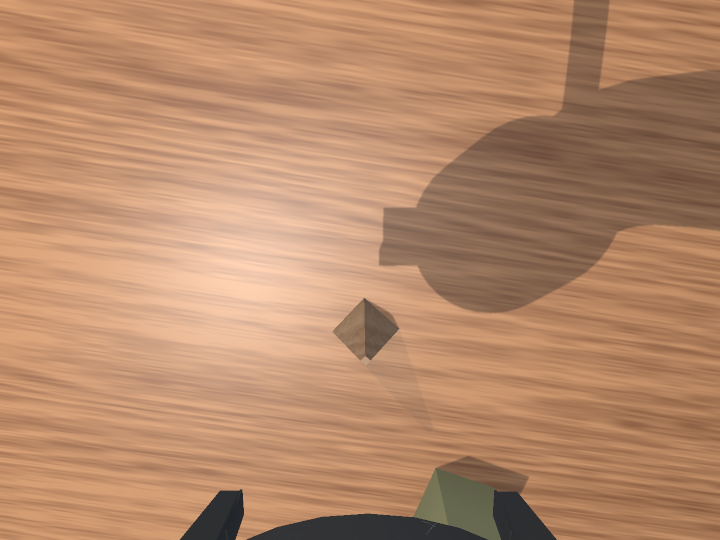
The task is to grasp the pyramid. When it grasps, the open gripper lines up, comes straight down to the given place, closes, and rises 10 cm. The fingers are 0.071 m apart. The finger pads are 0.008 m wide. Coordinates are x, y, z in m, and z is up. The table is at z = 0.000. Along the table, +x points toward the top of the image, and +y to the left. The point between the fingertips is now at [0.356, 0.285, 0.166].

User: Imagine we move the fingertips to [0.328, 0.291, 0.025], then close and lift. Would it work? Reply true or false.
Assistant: false

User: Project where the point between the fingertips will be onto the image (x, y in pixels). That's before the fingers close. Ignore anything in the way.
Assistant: [356, 377]

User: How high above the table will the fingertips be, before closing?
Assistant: 0.025 m
